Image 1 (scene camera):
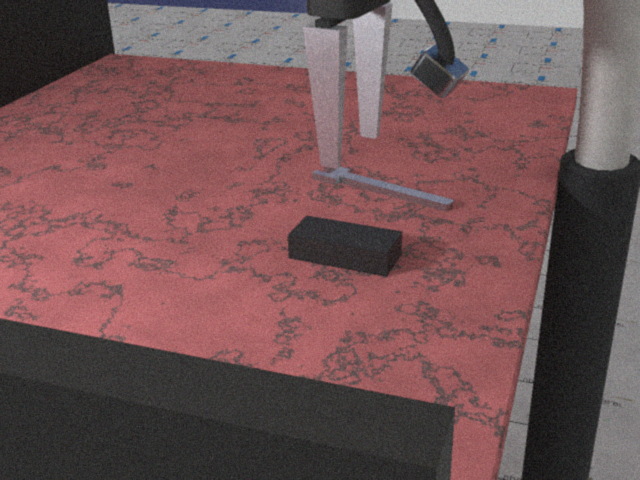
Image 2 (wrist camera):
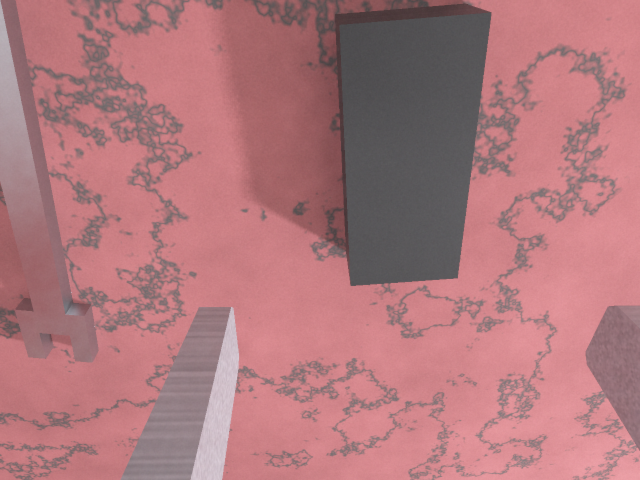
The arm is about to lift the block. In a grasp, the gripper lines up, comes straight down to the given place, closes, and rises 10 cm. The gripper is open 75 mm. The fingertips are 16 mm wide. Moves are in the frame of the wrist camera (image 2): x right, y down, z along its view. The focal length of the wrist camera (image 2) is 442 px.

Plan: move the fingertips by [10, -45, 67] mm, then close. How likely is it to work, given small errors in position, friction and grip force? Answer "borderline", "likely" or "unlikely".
borderline
